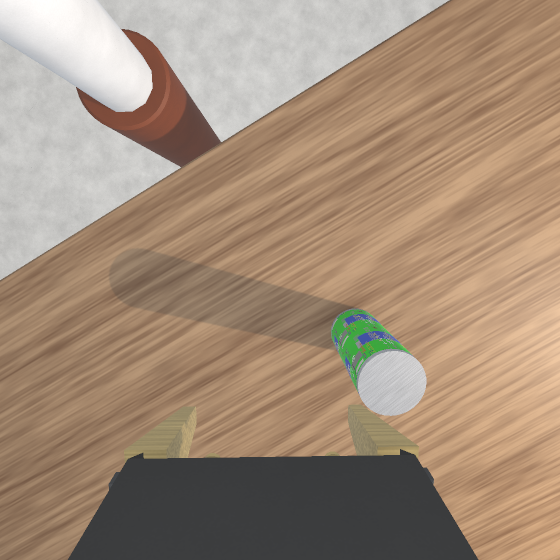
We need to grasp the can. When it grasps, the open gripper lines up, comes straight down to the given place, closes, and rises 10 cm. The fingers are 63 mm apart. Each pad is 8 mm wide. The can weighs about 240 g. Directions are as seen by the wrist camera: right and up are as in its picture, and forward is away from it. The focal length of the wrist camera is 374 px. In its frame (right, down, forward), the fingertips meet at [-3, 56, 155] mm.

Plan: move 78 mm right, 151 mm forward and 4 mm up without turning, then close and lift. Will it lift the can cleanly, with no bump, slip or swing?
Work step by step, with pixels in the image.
Open fingertips: [332, 343] and [409, 343]
Their height above the table: 110 mm
Way in: a finger hits the can at [420, 363].
Answer: No.

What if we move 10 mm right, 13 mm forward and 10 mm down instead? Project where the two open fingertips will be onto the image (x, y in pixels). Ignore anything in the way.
[225, 426] and [364, 424]

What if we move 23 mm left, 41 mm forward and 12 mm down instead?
[170, 409] and [290, 408]

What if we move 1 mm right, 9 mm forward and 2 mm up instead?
[202, 402] and [346, 401]

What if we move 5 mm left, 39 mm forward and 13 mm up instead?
[202, 362] and [324, 361]

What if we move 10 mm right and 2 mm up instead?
[221, 409] and [372, 407]

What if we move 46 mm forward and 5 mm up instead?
[215, 374] and [332, 373]

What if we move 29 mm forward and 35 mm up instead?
[209, 322] and [337, 321]
